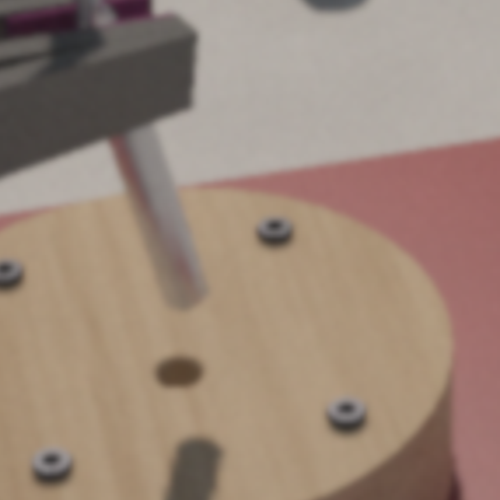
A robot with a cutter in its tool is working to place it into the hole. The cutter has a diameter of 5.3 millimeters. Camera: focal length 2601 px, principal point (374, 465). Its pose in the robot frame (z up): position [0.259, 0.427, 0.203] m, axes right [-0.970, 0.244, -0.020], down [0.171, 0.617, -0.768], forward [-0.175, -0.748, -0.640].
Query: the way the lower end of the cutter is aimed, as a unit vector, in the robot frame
[-0.20, -0.04, -0.98]
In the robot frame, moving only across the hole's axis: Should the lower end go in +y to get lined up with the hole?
No
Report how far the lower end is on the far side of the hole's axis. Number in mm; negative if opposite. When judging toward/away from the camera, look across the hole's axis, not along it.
-3.0
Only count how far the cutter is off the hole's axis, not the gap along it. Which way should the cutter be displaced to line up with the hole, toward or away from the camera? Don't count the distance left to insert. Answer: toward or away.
away
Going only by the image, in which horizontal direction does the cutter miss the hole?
Rightward
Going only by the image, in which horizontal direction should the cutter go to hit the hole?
Leftward
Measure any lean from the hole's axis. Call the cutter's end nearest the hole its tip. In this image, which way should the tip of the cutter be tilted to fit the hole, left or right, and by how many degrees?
Left, 10.9 degrees
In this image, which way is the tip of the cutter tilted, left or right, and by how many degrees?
Right, 10.9 degrees
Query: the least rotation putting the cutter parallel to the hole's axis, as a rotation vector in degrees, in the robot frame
[3, -11, 0]
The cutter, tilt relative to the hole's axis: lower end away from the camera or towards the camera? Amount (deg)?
Away, 4.2 degrees
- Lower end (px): (187, 297)
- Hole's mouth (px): (179, 371)
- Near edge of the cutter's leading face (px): (188, 309)
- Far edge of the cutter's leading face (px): (186, 285)
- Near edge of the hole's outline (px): (180, 386)
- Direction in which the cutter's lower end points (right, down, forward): [0.20, 0.69, 0.69]
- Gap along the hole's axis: 12.4 mm
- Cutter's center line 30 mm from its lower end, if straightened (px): (168, 59)
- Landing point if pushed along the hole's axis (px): (194, 386)
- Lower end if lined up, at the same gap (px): (171, 282)
